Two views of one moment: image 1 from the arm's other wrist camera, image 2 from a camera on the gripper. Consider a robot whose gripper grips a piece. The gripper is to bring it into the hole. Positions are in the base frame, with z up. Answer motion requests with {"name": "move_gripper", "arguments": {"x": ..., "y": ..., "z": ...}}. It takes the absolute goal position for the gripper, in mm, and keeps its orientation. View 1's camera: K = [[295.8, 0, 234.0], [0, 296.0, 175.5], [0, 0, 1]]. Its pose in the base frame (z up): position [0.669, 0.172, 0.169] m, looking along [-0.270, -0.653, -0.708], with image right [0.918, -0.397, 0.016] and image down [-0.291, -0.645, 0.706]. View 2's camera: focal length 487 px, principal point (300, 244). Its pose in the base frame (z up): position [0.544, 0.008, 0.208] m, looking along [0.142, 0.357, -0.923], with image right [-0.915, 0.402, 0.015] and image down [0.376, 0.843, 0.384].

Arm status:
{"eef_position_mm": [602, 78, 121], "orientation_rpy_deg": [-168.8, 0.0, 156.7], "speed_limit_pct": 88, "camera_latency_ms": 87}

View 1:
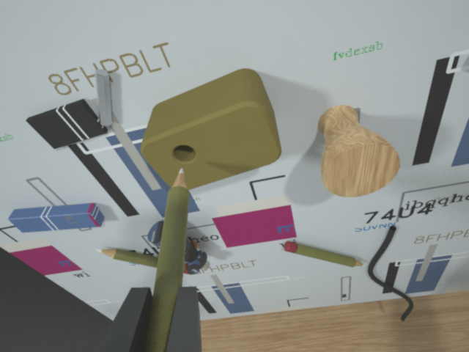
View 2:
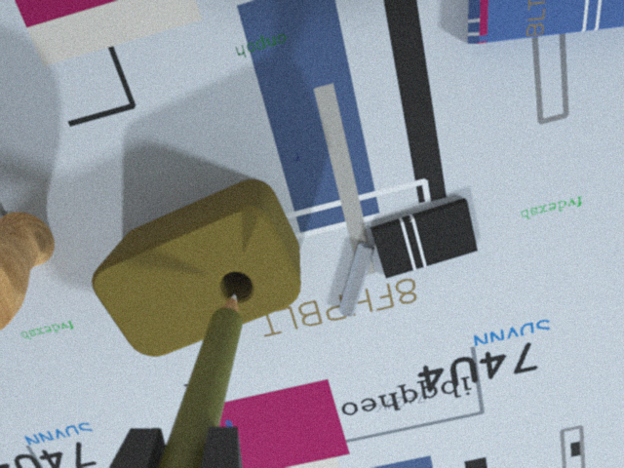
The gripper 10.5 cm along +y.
{"name": "move_gripper", "arguments": {"x": 602, "y": 183, "z": 121}}
